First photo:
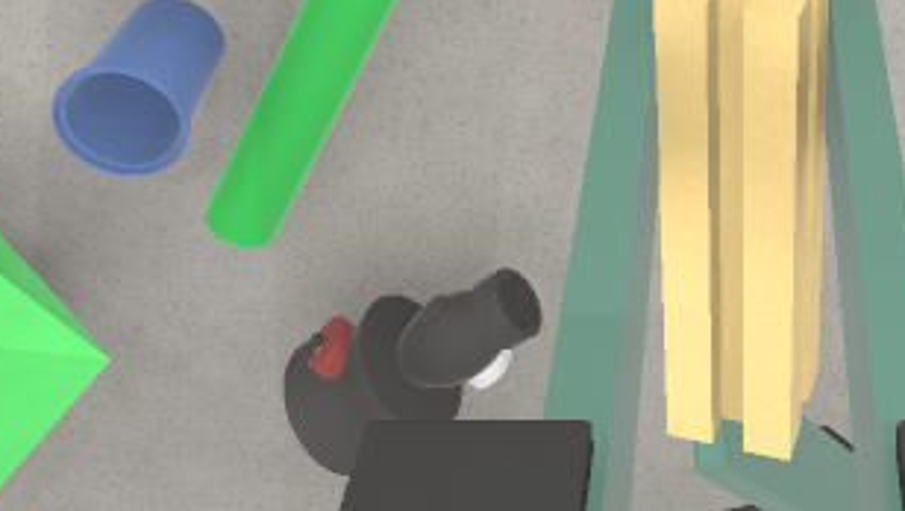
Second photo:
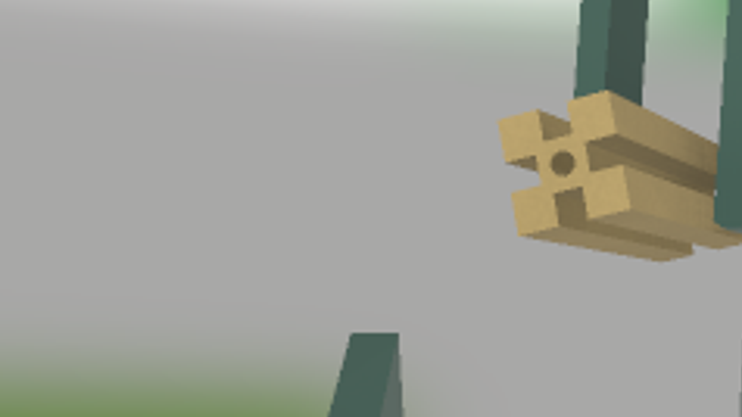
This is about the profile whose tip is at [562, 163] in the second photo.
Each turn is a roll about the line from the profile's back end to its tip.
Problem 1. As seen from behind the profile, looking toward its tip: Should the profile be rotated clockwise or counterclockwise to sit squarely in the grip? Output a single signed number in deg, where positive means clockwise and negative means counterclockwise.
-16
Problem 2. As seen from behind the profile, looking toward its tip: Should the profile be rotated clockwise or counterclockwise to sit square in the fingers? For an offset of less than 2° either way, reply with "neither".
counterclockwise
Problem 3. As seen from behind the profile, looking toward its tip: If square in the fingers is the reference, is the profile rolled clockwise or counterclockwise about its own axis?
clockwise
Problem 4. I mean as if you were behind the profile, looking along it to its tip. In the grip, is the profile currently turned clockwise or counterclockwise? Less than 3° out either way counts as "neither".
clockwise
